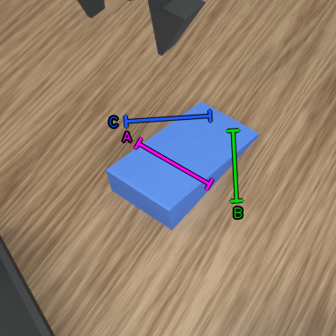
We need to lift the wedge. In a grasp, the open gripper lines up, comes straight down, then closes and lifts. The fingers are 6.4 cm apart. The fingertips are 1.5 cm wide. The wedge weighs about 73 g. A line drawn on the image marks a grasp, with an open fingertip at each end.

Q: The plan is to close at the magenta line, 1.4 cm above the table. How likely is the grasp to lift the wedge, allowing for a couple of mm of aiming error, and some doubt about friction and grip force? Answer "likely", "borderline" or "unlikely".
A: likely
